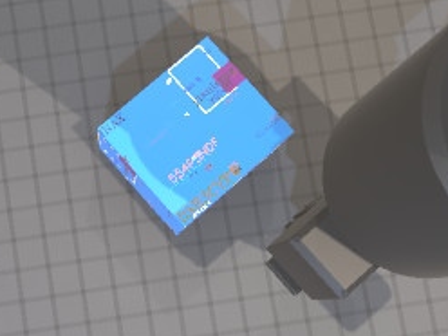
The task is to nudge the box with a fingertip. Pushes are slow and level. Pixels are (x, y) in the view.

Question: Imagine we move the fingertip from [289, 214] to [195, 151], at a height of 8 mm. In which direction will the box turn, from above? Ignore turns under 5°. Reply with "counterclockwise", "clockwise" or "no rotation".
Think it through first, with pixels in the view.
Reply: In the view, it goes mostly left.
The center of mass is at [191, 140]. Projected to the push's height, it's at [188, 145].
The push's line passes through the center of mass.
Pushing left, through the center of mass, slides it with almost no turn.
Answer: no rotation
